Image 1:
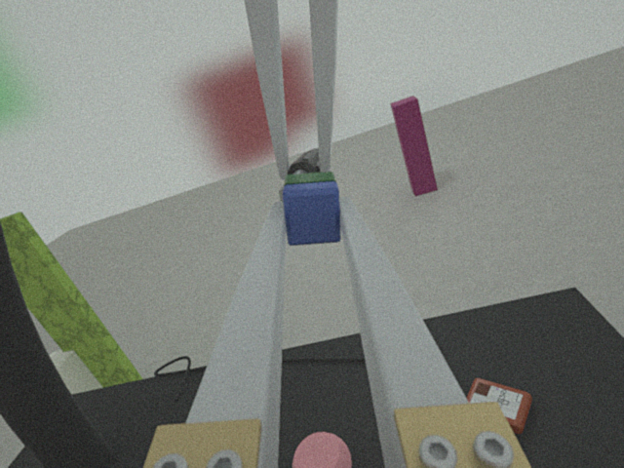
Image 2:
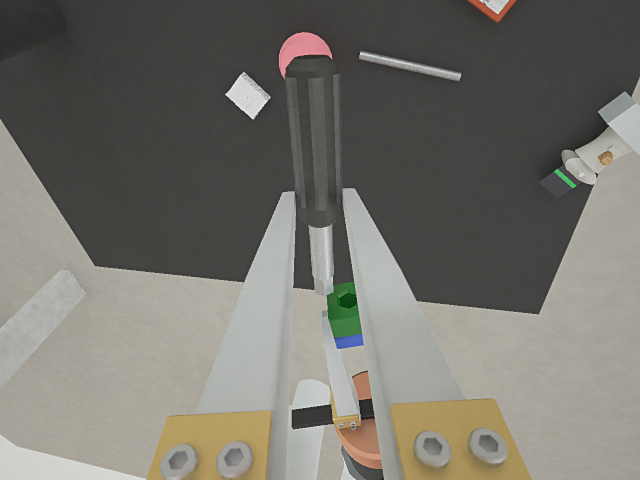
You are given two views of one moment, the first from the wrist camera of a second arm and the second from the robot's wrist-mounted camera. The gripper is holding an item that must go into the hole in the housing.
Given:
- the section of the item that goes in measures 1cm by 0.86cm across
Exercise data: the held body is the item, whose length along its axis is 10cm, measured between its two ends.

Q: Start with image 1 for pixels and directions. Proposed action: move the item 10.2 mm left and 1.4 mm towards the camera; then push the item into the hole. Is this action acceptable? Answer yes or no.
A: No. That move goes the wrong way. Tilt the item's tail end 9° left and 5° towards the camera, pivoting on its leading end. Move the item 10.2 mm right and 1.4 mm towards the camera. Then push it straight in.
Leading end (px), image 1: [288, 195]
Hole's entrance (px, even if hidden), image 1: [311, 198]
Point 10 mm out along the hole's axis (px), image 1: [310, 191]
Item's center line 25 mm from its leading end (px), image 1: [297, 183]
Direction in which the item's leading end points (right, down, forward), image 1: [-0.13, 0.34, -0.93]
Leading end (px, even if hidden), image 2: [324, 290]
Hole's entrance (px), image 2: [348, 299]
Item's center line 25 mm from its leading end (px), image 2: [321, 246]
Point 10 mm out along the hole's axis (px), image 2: [345, 284]
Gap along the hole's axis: 8.2 mm
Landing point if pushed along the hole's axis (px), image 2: [327, 301]
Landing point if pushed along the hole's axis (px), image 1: [287, 201]
